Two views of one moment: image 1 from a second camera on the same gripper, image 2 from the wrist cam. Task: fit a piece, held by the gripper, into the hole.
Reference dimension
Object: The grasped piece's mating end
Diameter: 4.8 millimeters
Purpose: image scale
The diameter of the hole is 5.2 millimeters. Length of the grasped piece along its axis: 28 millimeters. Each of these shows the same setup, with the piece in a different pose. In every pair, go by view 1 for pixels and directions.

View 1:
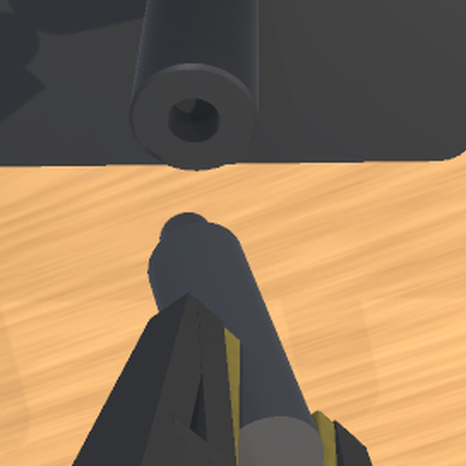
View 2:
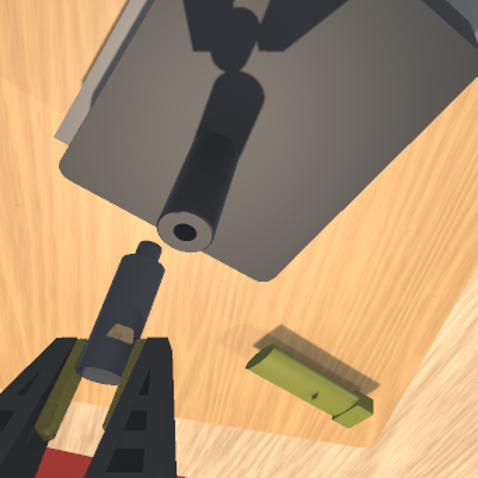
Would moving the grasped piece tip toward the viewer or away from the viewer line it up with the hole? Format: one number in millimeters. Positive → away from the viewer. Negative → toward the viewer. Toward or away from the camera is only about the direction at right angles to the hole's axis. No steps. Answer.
-5.7
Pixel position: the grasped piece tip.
(184, 233)
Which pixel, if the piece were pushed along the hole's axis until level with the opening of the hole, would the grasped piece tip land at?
(190, 168)

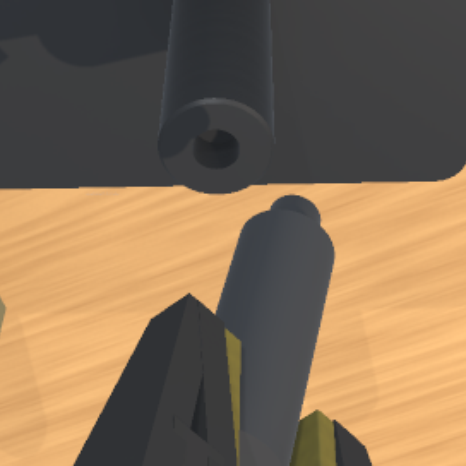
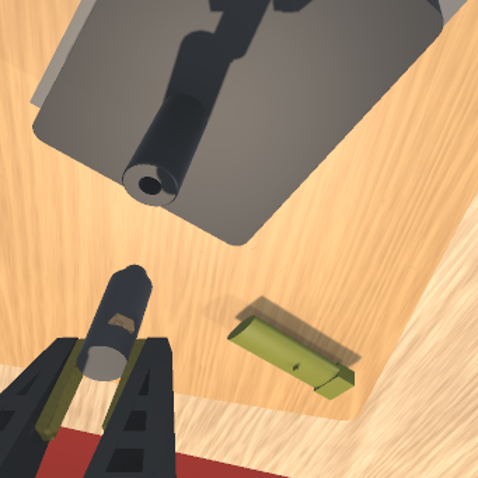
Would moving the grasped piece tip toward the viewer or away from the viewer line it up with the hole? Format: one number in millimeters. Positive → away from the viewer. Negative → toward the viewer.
+6.4
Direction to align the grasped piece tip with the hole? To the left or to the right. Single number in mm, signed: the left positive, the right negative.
+7.9
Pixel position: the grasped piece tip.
(295, 214)
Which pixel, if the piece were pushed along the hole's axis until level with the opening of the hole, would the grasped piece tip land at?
(289, 99)

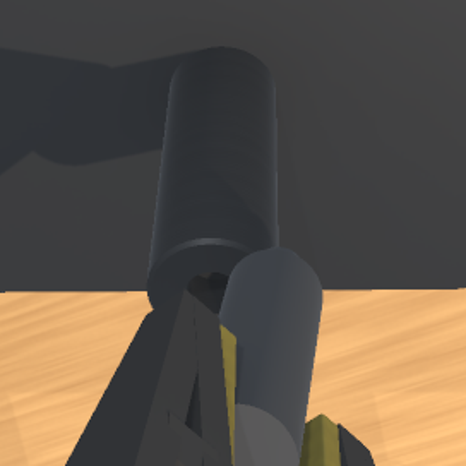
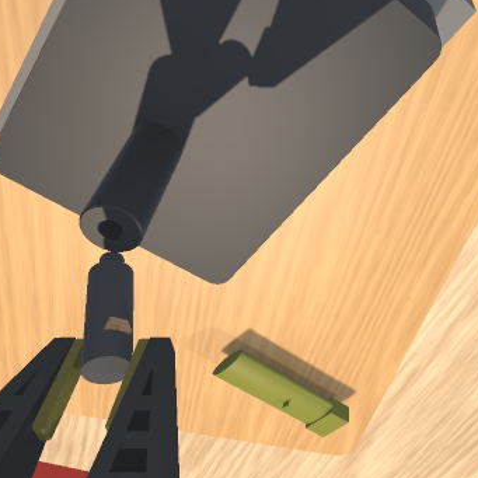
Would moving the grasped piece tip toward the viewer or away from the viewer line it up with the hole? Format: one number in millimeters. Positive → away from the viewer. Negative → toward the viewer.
+3.8
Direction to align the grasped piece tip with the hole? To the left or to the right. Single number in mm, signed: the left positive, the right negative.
+6.4
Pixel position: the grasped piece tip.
(280, 269)
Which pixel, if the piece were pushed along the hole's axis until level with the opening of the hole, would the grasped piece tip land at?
(279, 263)

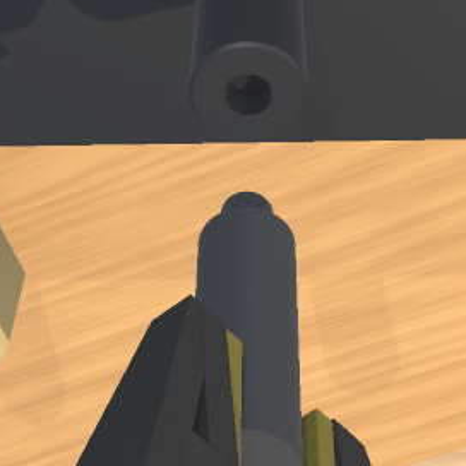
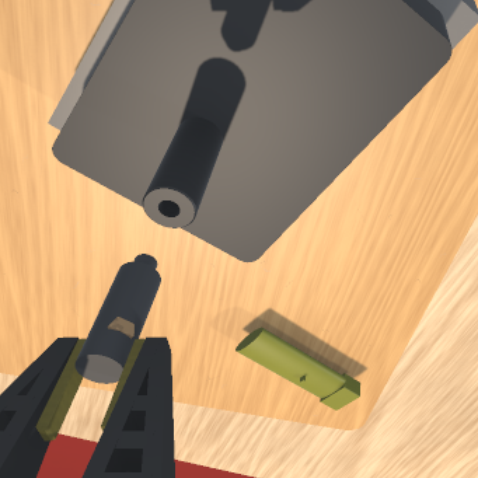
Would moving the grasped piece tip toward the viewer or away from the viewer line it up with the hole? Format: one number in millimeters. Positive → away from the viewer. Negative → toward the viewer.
0.0
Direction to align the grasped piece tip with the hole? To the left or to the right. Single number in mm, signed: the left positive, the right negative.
0.0
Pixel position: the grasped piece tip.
(247, 211)
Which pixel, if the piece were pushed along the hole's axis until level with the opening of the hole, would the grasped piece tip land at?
(248, 94)

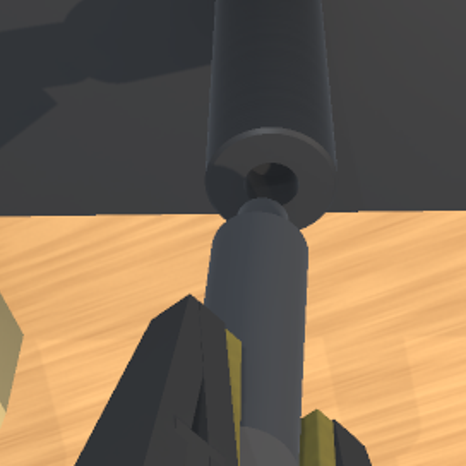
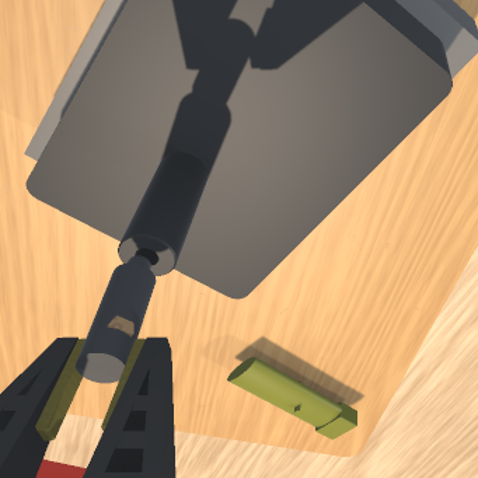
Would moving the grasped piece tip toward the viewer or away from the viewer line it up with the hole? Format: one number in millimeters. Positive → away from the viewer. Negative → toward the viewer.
-1.0
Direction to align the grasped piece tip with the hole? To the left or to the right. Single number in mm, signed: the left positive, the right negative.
-0.8
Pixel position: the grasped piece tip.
(263, 218)
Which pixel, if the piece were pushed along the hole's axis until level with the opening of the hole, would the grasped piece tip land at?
(262, 193)
